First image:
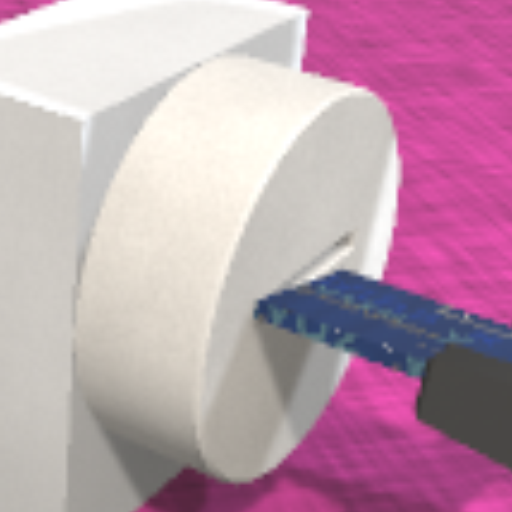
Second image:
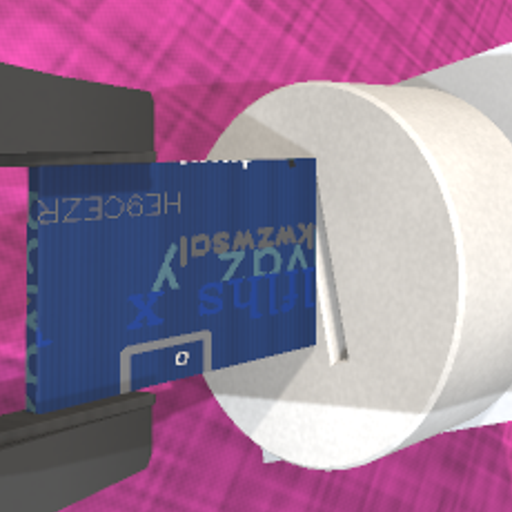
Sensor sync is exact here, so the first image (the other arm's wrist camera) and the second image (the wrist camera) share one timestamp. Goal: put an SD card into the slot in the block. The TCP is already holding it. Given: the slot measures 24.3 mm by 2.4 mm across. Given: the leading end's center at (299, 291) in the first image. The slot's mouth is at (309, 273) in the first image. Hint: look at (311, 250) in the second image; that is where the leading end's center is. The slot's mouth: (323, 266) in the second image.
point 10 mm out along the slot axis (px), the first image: (385, 300)
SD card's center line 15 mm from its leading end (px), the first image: (415, 332)
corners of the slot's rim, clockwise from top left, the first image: (260, 303), (355, 229), (352, 247), (258, 321)
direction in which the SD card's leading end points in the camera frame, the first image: [-0.81, -0.32, 0.49]
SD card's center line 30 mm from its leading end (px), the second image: (54, 286)
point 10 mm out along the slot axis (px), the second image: (252, 277)
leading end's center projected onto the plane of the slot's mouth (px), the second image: (312, 250)
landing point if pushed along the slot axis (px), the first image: (298, 290)
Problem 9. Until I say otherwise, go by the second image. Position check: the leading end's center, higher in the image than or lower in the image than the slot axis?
higher
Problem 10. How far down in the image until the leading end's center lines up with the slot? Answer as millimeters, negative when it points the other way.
2.2
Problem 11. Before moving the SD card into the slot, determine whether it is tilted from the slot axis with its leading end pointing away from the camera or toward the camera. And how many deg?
0 degrees
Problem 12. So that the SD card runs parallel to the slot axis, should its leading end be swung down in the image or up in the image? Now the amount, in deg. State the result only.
0 degrees
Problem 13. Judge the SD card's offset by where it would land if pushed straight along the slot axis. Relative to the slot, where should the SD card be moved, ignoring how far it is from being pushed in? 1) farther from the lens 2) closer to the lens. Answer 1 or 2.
2
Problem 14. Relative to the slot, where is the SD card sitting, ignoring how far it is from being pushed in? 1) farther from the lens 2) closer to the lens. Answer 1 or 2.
1
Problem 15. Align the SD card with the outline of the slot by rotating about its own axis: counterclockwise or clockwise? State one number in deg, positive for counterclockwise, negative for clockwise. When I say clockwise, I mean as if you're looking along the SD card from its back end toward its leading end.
14
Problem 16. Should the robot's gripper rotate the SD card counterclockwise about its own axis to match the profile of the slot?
yes
